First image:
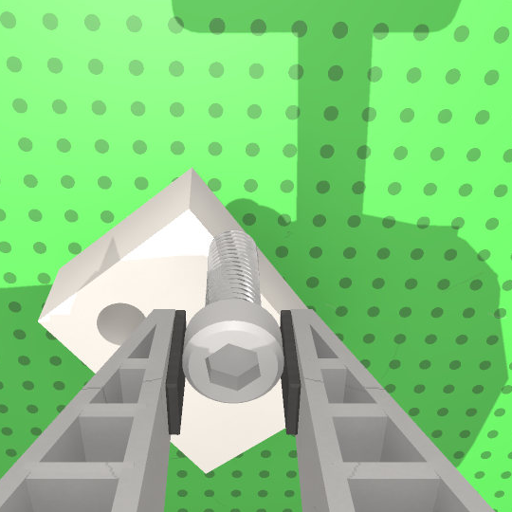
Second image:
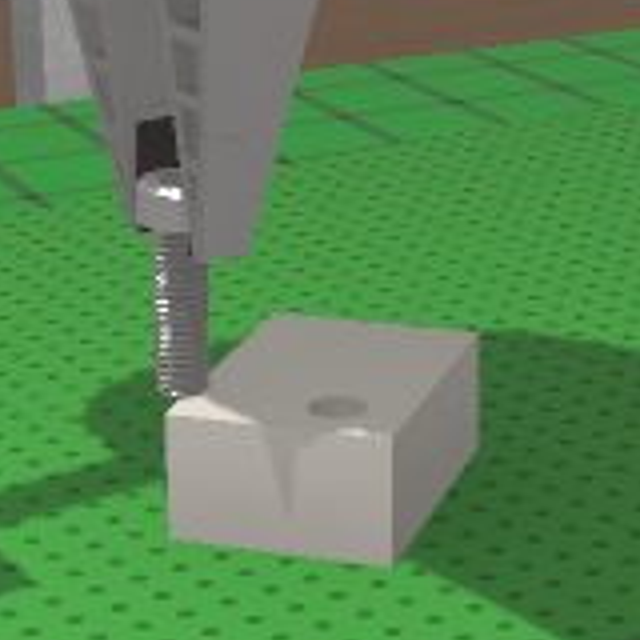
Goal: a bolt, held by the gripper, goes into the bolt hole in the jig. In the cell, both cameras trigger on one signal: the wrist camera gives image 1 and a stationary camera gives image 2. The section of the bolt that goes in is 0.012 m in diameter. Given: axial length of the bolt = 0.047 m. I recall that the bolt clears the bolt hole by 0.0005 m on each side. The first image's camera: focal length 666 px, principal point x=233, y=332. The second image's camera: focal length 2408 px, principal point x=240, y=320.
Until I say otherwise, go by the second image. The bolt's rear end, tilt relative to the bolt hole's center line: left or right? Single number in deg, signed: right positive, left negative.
1

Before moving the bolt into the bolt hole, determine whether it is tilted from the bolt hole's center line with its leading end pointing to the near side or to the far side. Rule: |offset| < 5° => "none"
none

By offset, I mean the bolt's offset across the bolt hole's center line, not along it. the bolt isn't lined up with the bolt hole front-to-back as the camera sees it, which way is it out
back, away from the camera

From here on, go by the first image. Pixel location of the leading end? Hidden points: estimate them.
x=233, y=251

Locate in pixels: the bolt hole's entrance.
x=122, y=324

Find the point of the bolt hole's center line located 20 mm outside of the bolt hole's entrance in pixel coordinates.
x=112, y=371

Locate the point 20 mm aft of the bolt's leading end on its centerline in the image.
x=233, y=292

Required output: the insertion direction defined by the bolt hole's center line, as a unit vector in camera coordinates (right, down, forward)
[-0.03, -0.55, 0.84]

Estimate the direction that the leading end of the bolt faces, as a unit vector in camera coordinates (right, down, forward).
[0.00, -0.55, 0.84]

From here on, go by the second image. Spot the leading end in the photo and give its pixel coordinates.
x=183, y=388

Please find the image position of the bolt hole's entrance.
x=337, y=407

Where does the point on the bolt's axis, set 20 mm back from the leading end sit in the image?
x=181, y=300

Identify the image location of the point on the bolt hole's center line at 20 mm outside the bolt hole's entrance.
x=336, y=317

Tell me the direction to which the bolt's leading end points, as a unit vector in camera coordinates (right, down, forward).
[0.01, 0.94, 0.34]

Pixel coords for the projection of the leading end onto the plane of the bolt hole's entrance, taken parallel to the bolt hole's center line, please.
x=183, y=389

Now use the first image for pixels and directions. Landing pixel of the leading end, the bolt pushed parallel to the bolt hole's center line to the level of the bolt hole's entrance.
x=233, y=250

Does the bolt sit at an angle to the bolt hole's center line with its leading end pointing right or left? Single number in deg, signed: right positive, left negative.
1
